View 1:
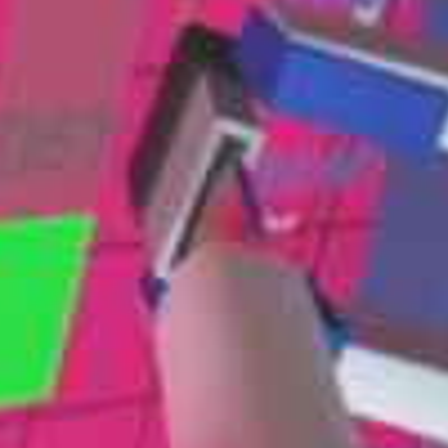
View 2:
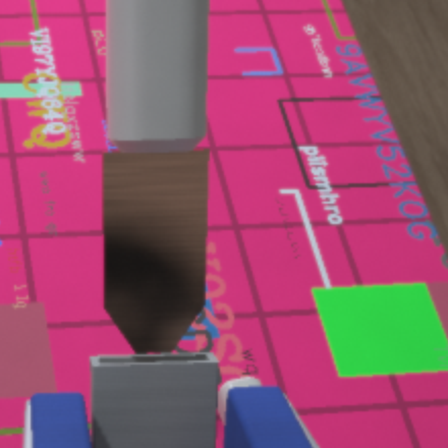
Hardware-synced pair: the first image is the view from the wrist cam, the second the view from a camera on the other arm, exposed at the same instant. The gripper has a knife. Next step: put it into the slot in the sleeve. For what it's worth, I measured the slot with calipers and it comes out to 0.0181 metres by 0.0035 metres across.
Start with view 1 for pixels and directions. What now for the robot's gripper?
It's lined up and straight, so push it straight in.
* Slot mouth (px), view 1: (208, 205)
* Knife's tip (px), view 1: (207, 207)
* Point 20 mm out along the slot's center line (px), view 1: (224, 264)
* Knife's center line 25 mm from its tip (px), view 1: (224, 282)
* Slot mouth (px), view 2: (153, 359)
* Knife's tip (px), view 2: (153, 352)
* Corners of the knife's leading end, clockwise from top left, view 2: (135, 352), (170, 351), (171, 353), (135, 354)
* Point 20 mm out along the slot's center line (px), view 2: (154, 238)
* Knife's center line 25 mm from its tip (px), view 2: (154, 199)
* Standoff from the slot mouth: 1.0 mm
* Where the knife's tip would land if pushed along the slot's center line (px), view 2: (153, 358)
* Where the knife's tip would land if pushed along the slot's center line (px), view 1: (206, 204)
